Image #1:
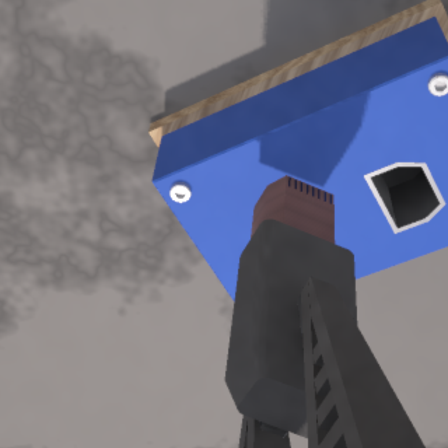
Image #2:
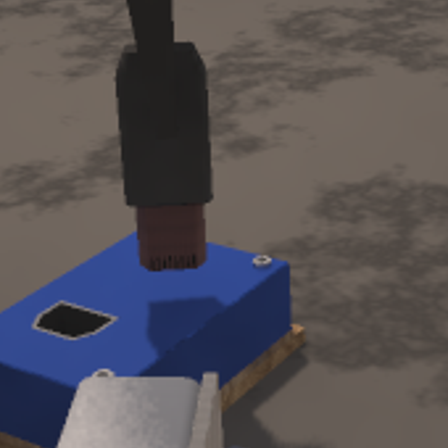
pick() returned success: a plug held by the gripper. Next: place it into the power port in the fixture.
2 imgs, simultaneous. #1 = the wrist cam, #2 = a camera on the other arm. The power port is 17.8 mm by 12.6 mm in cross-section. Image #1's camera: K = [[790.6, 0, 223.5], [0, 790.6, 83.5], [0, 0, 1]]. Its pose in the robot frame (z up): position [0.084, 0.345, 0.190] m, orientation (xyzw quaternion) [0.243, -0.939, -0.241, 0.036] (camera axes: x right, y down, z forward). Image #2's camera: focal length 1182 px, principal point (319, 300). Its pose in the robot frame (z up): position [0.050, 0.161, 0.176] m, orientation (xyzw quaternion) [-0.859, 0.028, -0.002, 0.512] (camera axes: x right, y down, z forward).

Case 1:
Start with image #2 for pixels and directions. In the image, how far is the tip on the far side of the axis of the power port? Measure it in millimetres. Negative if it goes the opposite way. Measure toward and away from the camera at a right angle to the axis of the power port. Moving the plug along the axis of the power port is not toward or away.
4.4

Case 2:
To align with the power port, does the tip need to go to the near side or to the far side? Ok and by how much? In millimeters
4.4 mm to the near side

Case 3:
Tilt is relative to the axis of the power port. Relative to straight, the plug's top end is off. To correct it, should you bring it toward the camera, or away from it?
toward

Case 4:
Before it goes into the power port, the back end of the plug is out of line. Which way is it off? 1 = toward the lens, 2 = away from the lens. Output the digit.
2

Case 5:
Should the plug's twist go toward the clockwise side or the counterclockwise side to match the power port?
clockwise

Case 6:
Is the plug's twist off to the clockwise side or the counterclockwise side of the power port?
counterclockwise

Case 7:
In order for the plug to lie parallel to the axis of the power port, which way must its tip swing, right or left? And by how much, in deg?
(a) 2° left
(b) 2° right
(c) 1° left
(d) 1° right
b

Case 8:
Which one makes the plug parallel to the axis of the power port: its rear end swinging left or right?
left
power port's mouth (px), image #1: (407, 194)
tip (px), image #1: (298, 202)
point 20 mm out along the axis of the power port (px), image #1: (421, 246)
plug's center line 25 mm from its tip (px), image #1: (295, 280)
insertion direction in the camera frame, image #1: [0.05, -0.47, 0.88]
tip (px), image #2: (173, 261)
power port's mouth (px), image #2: (70, 321)
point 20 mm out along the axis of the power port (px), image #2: (60, 252)
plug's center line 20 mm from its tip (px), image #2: (168, 188)
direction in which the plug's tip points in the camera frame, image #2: [0.01, 0.92, 0.40]
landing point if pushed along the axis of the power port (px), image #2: (177, 301)
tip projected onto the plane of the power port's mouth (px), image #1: (297, 173)
